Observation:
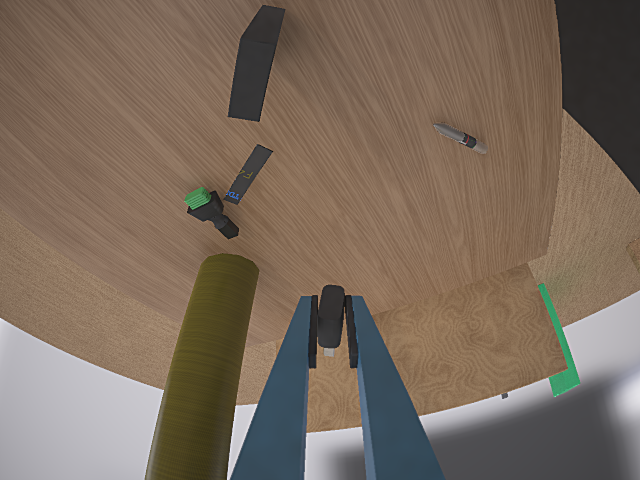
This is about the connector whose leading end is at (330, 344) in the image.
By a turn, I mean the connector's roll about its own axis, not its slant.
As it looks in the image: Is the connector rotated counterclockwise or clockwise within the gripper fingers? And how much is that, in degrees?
clockwise, 9°
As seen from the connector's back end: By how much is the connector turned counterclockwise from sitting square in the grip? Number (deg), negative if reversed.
-9
